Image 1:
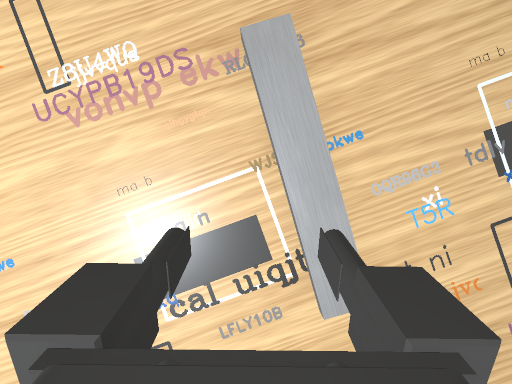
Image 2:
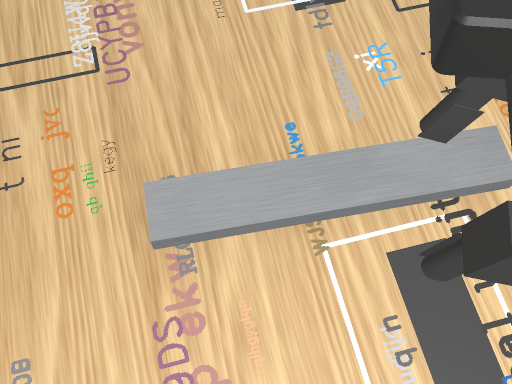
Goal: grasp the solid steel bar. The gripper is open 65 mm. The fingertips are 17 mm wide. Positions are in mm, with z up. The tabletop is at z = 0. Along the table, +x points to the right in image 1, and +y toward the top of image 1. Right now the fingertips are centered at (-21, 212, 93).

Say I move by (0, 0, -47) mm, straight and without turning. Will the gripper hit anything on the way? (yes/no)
no
